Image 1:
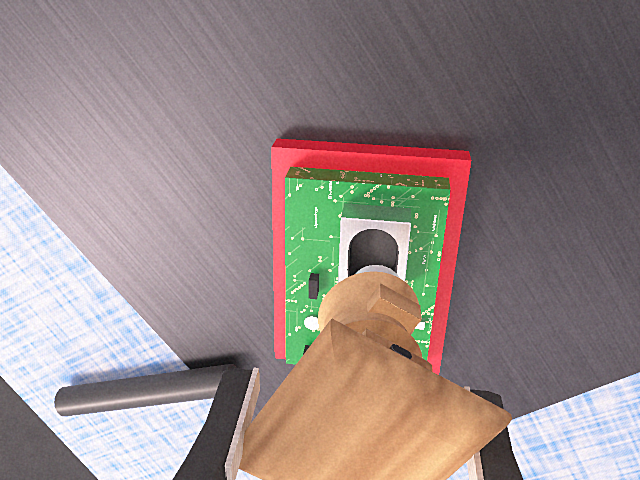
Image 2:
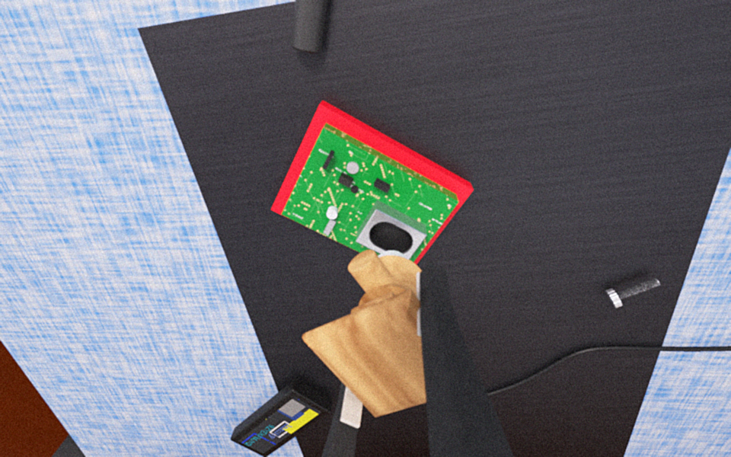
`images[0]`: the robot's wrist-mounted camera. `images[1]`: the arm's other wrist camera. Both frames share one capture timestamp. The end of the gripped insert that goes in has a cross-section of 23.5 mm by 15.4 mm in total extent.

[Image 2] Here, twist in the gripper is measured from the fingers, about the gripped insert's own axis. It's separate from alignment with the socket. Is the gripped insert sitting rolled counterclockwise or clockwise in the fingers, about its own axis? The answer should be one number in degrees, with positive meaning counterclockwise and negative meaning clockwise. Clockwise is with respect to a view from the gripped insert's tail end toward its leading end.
-29
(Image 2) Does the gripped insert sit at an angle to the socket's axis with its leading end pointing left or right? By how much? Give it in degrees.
right, 3 deg
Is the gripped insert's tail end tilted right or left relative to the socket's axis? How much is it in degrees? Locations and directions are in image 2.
left, 3 deg
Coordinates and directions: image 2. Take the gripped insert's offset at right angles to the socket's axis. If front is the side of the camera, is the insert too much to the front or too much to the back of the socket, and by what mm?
Too much to the back, 2 mm.
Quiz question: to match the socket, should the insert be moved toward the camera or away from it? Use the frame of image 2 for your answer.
Toward it
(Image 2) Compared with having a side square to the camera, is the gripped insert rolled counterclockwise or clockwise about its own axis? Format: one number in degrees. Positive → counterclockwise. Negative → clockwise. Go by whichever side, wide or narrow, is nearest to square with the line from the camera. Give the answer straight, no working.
33
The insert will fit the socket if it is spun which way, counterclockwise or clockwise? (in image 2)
counterclockwise
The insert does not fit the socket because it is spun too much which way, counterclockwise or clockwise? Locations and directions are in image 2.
clockwise
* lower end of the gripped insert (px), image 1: (369, 294)
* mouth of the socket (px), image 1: (372, 261)
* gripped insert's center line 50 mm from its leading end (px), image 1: (361, 423)
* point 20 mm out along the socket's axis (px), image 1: (369, 294)
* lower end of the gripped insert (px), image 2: (396, 269)
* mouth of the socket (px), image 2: (391, 238)
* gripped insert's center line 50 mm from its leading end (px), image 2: (391, 350)
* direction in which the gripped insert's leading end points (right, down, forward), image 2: [0.11, -0.50, 0.86]
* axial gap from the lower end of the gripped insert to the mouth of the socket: 25 mm
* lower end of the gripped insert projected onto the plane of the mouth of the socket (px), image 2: (395, 241)
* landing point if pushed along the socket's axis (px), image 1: (373, 253)
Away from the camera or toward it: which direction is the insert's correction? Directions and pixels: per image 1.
Away from the camera.
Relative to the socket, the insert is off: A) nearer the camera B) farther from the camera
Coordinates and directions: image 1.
A
